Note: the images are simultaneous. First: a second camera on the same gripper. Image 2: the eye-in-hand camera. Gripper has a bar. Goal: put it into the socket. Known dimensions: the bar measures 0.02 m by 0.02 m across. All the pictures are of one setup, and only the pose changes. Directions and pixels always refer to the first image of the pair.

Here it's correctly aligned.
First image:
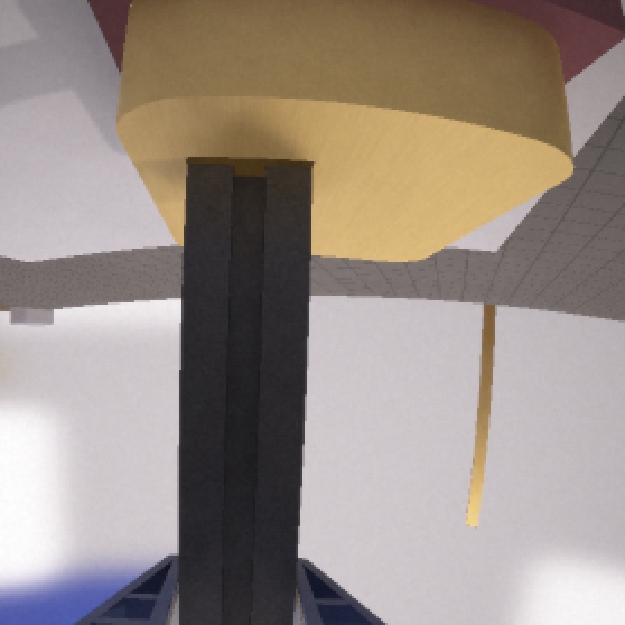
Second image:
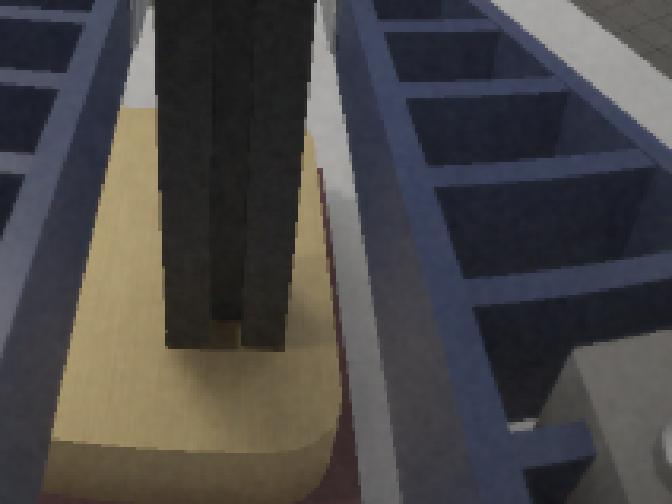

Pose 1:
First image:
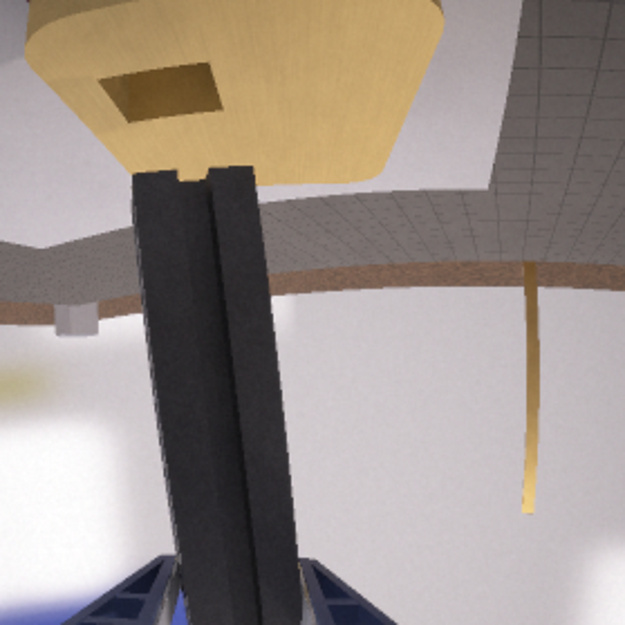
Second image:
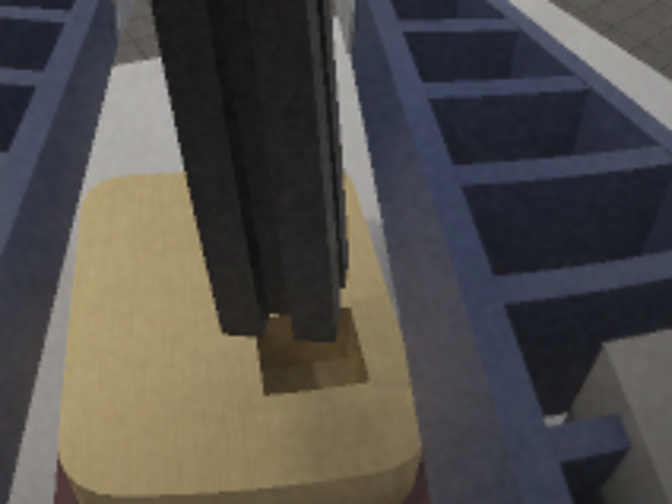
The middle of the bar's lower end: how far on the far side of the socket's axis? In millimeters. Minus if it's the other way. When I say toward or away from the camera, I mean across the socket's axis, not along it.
-4.5
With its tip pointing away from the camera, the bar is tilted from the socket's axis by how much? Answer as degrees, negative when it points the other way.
0.9
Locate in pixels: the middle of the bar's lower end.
(187, 189)
